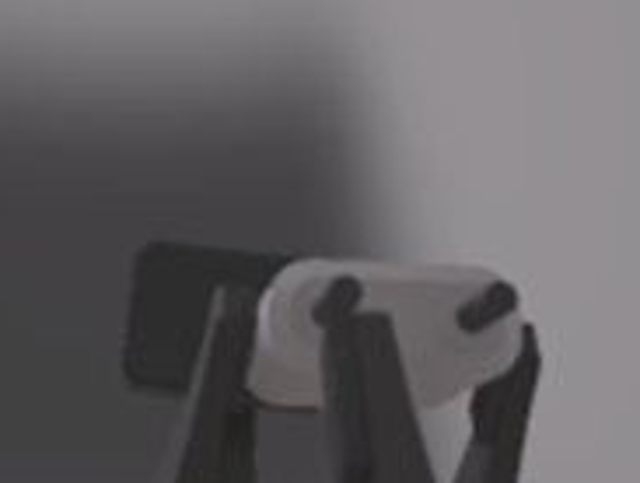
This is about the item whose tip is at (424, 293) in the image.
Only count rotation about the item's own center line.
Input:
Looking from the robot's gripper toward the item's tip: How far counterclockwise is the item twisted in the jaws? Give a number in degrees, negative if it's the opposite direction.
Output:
-5

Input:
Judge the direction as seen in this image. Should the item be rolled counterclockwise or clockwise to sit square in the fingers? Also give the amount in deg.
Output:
5° clockwise
